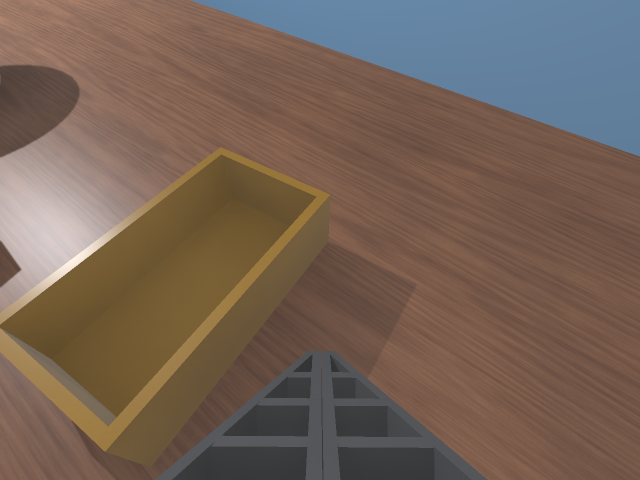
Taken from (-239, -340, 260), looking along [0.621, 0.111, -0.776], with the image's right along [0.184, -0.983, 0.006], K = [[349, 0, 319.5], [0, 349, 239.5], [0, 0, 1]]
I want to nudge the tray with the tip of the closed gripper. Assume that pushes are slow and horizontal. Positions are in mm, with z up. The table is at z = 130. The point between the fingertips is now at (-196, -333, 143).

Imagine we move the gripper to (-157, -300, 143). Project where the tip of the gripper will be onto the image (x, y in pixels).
(259, 252)

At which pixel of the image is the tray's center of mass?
(195, 281)

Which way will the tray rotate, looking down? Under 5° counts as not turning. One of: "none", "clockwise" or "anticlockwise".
anticlockwise
